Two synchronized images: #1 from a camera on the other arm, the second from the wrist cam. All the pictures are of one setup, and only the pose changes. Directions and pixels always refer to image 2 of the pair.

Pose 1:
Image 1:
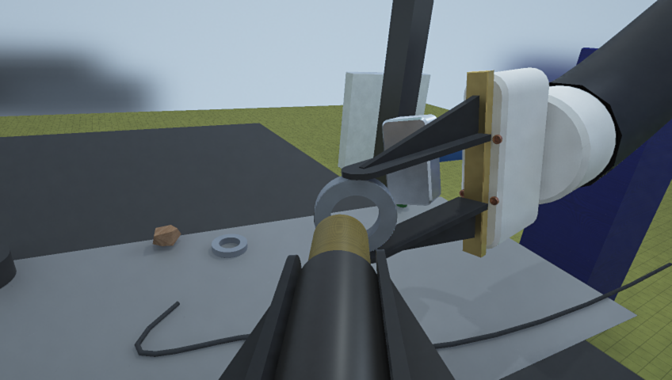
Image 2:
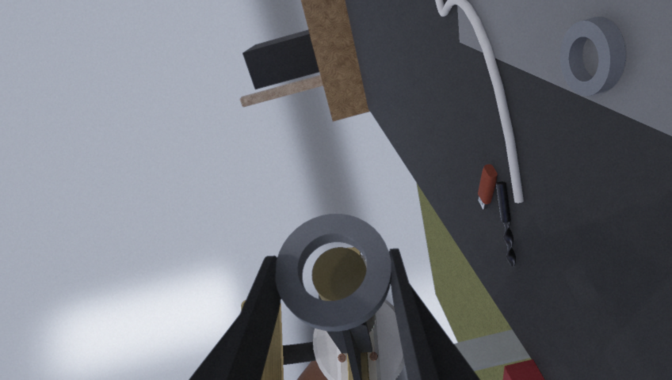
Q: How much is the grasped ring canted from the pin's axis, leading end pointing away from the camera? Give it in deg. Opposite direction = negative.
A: -2
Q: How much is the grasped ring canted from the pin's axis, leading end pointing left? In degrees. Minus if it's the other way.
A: -1
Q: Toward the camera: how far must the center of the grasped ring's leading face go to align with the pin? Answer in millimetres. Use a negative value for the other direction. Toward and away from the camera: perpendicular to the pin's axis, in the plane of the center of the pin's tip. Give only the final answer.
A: -6
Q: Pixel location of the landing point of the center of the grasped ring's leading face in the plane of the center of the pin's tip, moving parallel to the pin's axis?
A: (340, 288)
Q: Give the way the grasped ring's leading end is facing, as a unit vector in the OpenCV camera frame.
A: [0.14, 0.52, 0.84]

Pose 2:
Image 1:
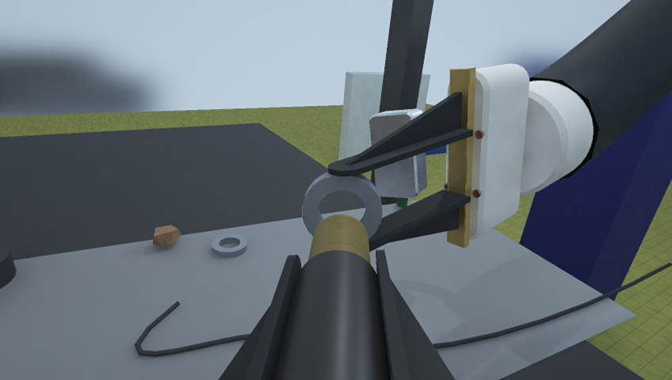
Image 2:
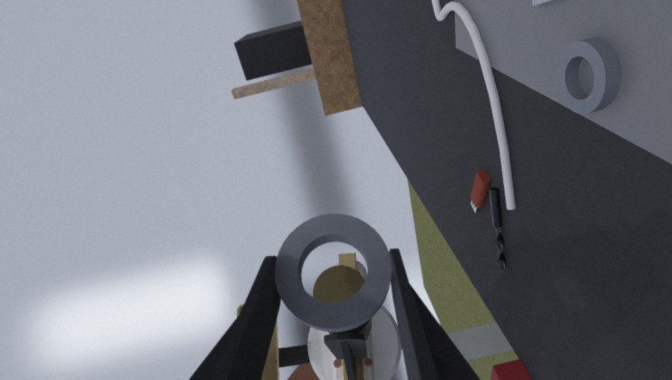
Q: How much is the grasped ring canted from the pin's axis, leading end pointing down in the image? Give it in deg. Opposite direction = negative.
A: 0
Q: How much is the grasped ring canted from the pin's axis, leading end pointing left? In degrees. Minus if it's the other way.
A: 0
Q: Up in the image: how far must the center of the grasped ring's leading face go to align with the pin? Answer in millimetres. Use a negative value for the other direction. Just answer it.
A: 0
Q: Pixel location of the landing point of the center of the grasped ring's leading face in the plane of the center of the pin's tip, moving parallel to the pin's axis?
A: (340, 291)
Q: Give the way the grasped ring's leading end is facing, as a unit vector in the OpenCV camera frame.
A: [0.08, 0.48, 0.88]

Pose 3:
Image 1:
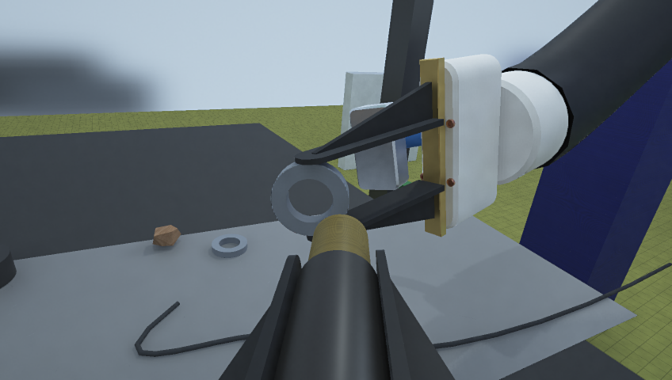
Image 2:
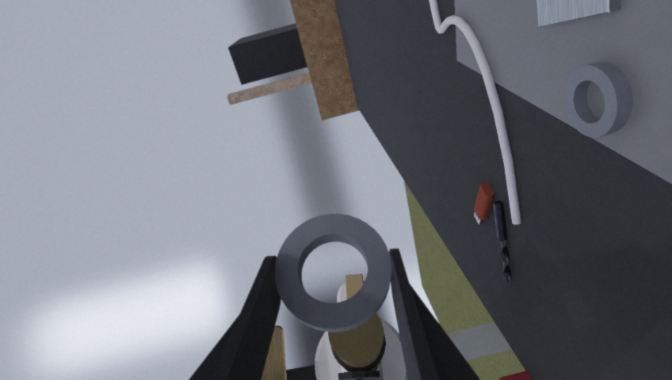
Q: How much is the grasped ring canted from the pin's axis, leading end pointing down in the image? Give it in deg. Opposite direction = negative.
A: 0
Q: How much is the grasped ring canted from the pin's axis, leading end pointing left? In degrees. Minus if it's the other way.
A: -1
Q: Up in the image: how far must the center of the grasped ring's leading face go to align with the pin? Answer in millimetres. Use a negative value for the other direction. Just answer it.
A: -14
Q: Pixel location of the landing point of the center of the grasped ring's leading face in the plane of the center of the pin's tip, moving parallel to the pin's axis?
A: (340, 294)
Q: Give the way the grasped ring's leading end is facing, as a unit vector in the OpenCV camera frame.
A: [0.09, 0.47, 0.88]
